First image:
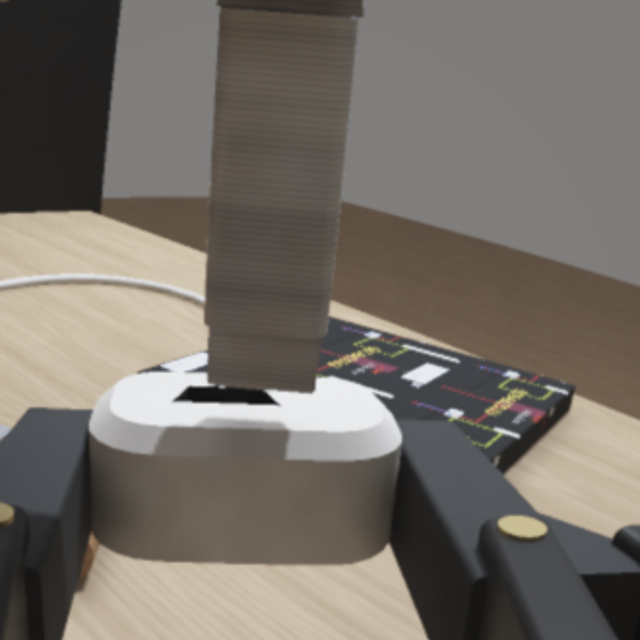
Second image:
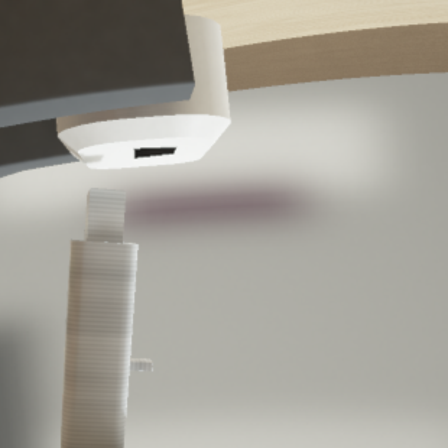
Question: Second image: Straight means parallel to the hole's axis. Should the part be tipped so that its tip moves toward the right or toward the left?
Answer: Its tip should move toward the left.
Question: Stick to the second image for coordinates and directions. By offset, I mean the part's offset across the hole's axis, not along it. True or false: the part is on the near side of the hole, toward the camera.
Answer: False
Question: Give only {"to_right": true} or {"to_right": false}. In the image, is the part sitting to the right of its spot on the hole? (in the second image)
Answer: {"to_right": false}
